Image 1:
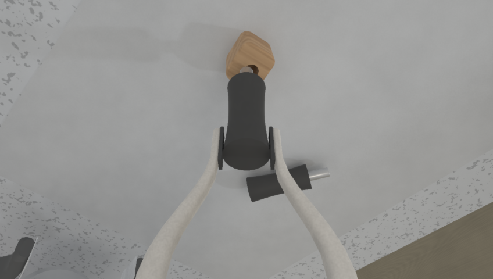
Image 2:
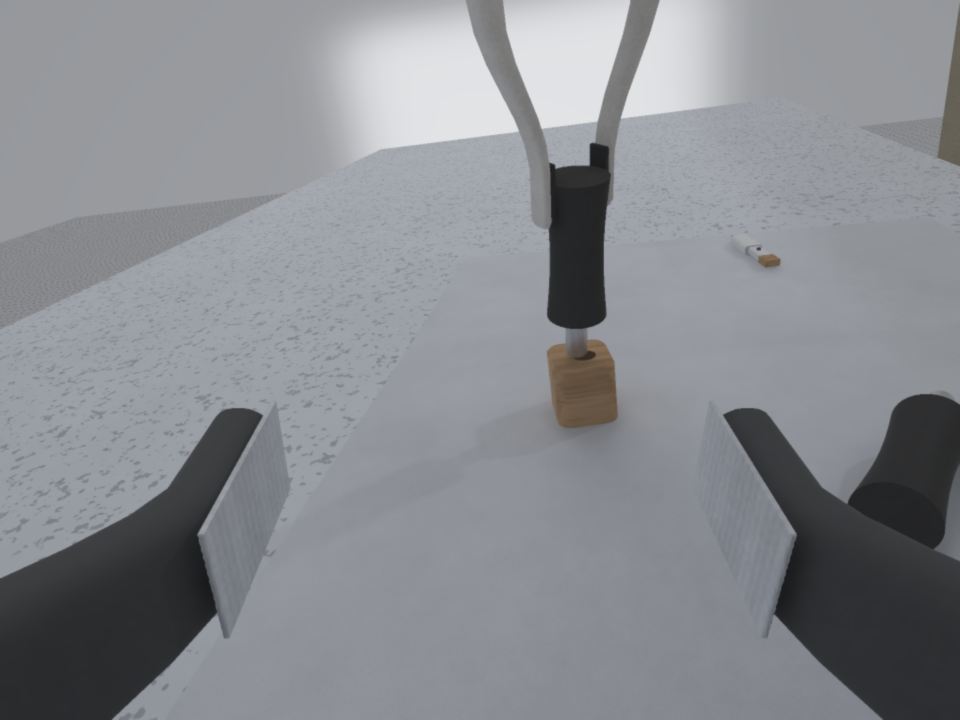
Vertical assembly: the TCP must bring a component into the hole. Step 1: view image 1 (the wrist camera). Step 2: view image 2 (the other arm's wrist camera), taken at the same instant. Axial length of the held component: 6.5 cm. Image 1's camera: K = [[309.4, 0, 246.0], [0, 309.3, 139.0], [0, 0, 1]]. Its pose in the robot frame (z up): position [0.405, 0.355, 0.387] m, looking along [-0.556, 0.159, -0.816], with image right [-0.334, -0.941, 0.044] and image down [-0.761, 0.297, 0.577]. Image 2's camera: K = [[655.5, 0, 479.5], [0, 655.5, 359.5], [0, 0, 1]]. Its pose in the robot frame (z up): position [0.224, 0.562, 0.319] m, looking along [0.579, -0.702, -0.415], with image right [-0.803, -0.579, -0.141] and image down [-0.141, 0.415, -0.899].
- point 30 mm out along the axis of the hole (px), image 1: (254, 94)
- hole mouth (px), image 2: (584, 355)
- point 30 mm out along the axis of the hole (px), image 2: (577, 277)
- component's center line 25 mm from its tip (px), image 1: (246, 98)
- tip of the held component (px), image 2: (576, 351)
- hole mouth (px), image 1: (251, 71)
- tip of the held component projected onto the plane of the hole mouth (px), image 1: (246, 70)
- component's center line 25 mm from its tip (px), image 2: (576, 291)
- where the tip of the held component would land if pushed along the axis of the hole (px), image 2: (577, 357)
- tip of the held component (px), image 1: (246, 72)

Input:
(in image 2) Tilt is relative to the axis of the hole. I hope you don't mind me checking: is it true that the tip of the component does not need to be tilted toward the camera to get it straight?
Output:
No

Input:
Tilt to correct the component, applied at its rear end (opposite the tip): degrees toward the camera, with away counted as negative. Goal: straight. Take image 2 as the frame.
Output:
-9°

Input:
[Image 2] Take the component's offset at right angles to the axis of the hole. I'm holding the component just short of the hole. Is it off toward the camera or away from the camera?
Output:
It's off toward the camera.

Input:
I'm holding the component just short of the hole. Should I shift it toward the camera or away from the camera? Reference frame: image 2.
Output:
I should shift it away from the camera.
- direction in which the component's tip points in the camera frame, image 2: [0.08, 0.83, 0.56]

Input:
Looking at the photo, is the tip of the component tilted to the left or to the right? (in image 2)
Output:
To the left.
